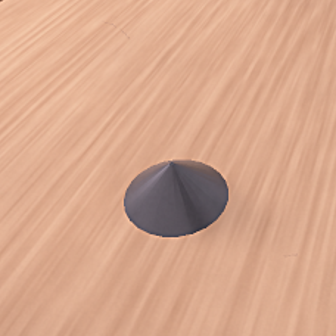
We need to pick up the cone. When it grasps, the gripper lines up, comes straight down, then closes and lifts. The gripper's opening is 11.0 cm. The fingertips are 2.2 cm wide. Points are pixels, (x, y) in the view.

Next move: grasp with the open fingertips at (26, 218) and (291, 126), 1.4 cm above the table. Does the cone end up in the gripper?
No
